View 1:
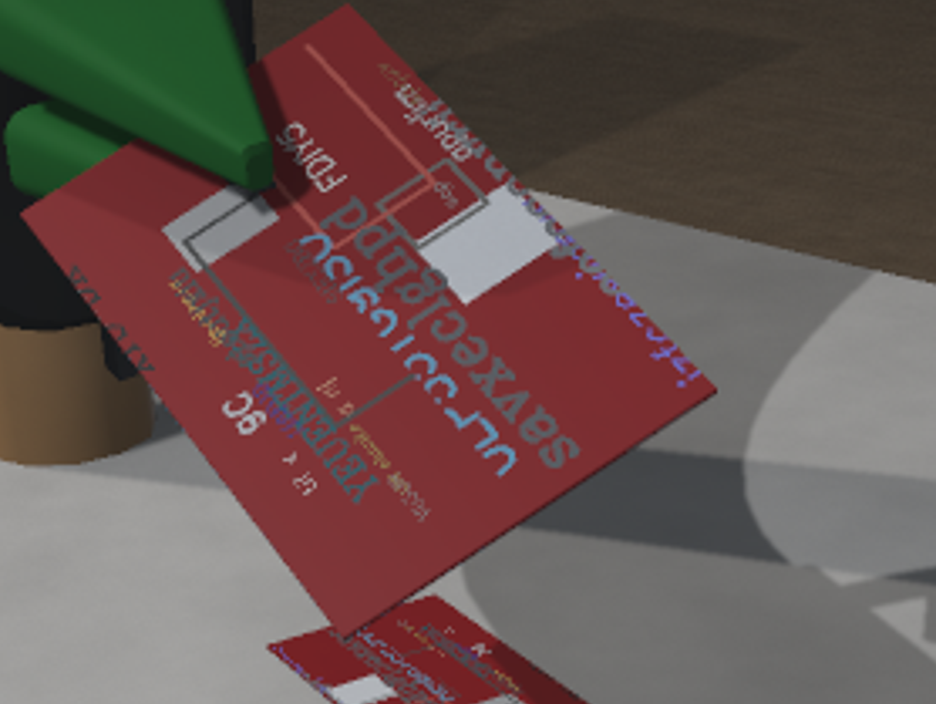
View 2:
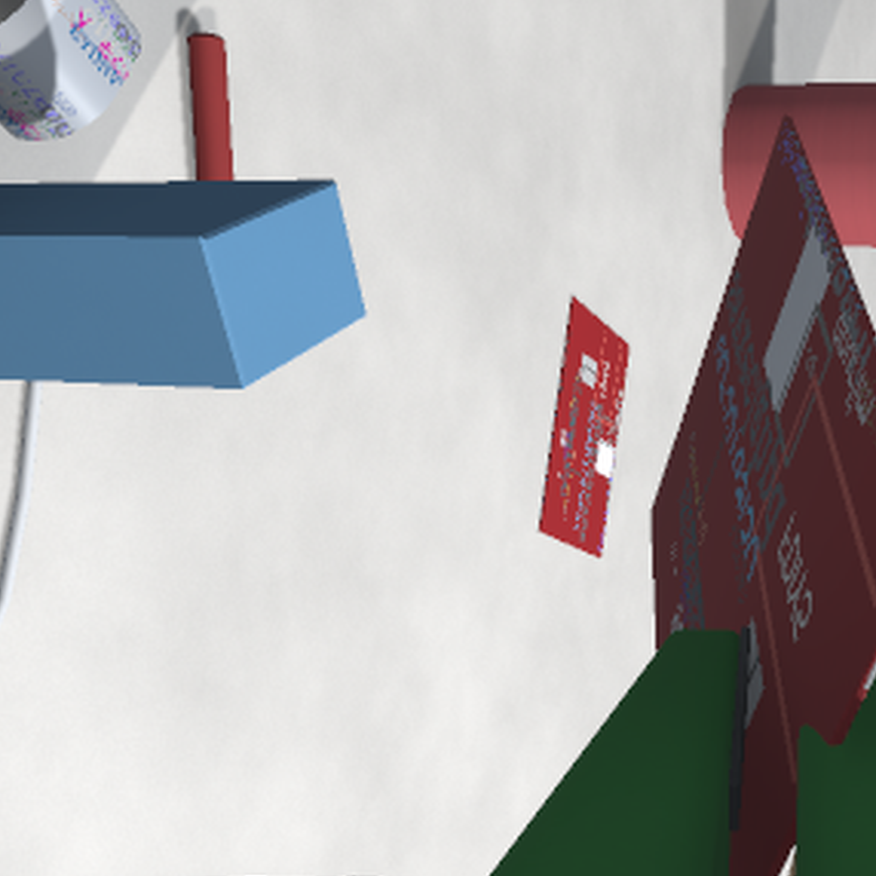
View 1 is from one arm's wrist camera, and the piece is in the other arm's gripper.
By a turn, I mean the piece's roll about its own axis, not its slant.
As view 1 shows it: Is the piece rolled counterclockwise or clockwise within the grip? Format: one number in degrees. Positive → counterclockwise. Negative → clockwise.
+18.1
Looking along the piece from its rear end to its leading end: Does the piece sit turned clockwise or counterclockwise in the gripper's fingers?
Clockwise
